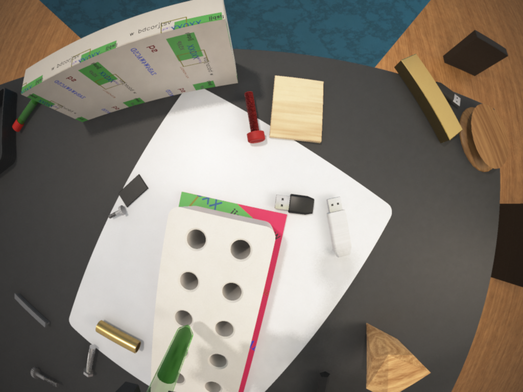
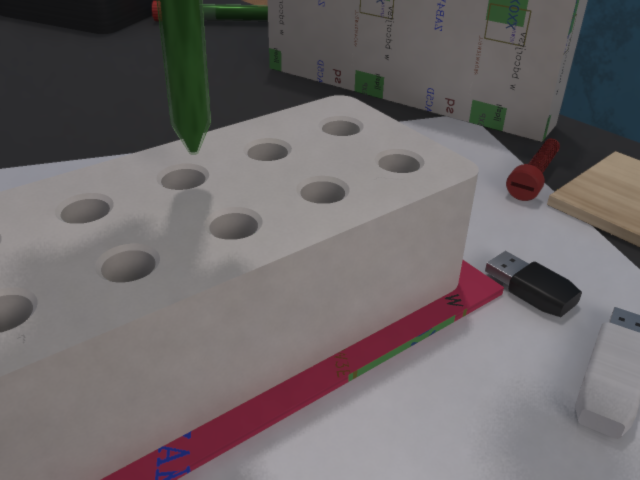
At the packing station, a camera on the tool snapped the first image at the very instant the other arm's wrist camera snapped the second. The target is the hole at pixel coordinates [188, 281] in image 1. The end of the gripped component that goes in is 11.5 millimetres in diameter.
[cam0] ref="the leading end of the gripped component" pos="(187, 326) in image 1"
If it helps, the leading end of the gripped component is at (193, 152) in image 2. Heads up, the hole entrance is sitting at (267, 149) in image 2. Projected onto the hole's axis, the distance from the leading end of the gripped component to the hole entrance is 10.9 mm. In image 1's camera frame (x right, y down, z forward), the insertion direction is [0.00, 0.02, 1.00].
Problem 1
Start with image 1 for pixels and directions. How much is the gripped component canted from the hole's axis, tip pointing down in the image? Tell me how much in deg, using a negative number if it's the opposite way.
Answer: -1
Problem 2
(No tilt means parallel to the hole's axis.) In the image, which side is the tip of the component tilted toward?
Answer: Left
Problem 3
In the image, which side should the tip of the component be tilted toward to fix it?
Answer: Right
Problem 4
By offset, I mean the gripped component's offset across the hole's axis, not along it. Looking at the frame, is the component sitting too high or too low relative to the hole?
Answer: Too low
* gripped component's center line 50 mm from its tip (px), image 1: (169, 368)
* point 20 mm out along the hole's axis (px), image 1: (180, 290)
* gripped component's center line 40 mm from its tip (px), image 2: (181, 20)
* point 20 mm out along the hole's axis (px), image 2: (265, 93)
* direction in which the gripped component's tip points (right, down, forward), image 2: [-0.04, 0.77, 0.63]
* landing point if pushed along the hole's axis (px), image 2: (197, 183)
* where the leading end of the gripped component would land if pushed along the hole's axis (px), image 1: (191, 319)
